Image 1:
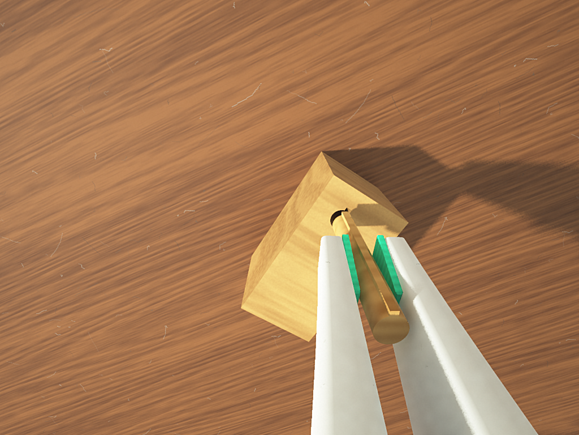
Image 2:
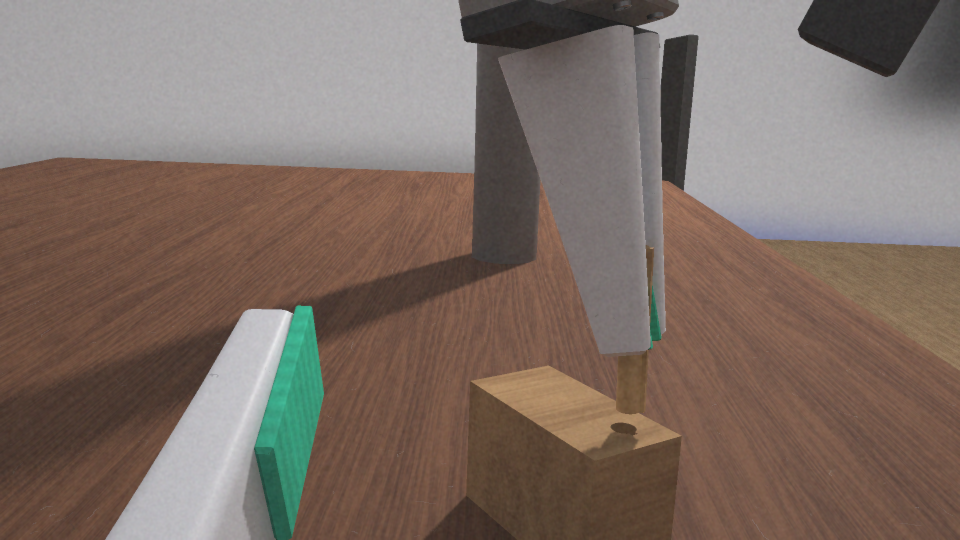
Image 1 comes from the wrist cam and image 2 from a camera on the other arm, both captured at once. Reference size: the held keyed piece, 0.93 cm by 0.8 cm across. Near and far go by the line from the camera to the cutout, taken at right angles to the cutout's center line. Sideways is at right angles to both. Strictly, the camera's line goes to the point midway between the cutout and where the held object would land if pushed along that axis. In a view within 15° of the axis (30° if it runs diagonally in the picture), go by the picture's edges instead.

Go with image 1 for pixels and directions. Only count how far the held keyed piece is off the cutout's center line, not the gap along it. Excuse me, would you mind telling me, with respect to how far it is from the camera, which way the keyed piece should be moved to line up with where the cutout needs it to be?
Farther from the camera
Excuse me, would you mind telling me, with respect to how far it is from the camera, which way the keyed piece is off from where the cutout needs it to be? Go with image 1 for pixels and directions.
Too near the camera
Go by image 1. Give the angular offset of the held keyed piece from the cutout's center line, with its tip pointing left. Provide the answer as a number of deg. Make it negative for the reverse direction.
+1
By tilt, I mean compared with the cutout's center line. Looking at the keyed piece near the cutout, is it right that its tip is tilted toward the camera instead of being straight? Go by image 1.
Yes
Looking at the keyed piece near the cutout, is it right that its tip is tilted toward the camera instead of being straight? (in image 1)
Yes
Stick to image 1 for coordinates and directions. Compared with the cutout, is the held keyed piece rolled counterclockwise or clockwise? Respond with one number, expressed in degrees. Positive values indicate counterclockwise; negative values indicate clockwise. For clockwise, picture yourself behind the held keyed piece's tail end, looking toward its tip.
+31
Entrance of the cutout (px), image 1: [340, 220]
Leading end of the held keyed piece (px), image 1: [343, 224]
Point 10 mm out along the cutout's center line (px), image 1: [345, 230]
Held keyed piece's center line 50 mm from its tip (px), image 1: [386, 319]
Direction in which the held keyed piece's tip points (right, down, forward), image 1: [-0.04, -0.40, 0.91]
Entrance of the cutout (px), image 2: [623, 428]
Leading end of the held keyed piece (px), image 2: [628, 408]
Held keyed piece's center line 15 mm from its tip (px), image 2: [630, 365]
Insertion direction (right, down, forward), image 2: [-0.04, 0.97, 0.24]
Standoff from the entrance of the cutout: 7 mm
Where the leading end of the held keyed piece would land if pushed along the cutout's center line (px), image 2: [626, 428]
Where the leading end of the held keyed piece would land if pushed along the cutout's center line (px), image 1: [340, 217]
